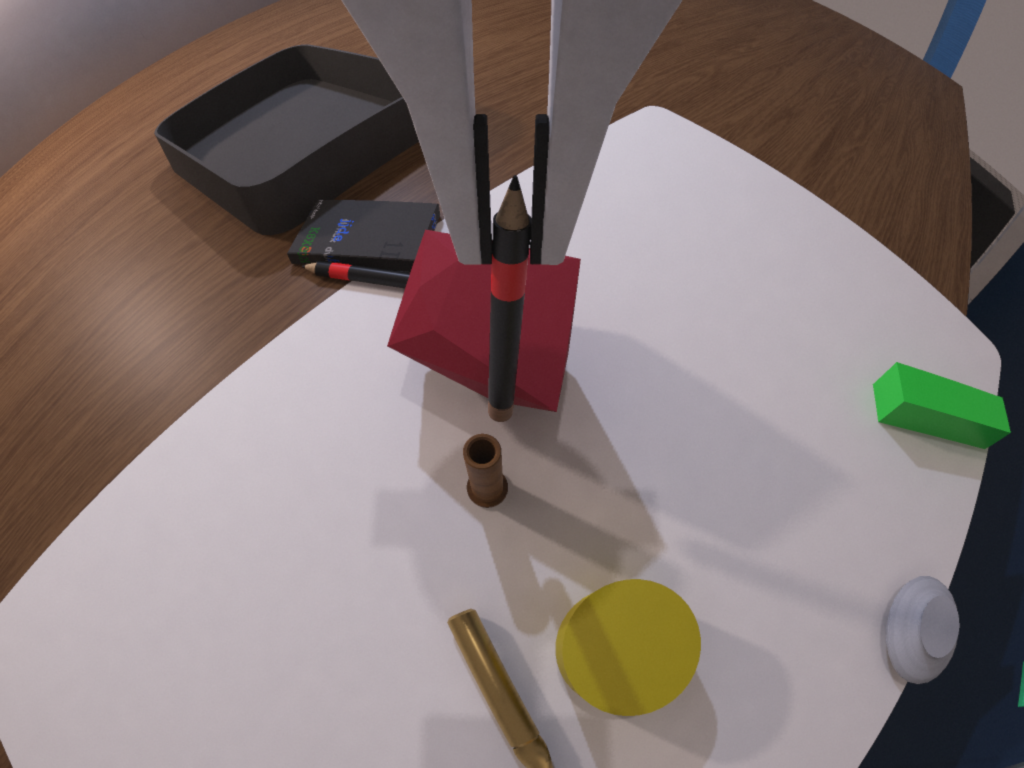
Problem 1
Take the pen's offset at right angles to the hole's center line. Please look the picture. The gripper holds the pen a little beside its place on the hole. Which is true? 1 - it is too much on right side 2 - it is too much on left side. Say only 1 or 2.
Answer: 1
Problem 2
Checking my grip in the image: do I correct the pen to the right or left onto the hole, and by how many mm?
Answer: Left, 7.2 mm
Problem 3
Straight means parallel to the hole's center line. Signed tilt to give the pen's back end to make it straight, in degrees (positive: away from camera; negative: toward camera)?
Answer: -4°
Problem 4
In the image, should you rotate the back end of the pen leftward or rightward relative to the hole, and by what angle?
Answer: Leftward, 3°
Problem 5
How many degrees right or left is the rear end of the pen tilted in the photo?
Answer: 3° right.
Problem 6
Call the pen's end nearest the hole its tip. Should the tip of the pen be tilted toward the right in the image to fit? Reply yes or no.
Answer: yes
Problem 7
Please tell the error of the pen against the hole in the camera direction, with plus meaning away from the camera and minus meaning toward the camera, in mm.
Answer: +12.5 mm
